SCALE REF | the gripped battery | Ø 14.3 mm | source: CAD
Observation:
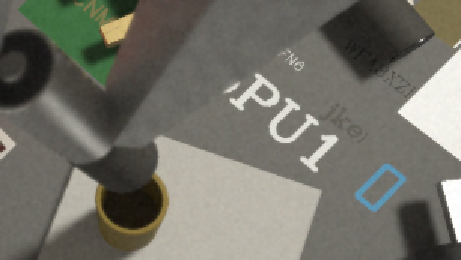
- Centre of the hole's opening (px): (131, 199)
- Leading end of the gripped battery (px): (125, 160)
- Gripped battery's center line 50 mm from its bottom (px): (14, 68)
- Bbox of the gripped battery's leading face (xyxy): [92, 128, 159, 193]
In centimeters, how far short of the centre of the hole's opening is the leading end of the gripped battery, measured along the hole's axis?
Unclear when looking along the axis: probably 2 to 3.9 cm. A look from the side would help.
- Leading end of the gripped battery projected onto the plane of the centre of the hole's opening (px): (123, 184)
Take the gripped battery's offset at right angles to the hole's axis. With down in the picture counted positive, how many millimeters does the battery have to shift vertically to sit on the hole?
4 mm
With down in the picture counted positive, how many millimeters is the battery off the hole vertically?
-4 mm
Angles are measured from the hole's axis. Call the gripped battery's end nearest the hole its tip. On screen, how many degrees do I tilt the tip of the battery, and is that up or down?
6°, up
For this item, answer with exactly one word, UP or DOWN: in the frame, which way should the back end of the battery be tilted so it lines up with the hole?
DOWN
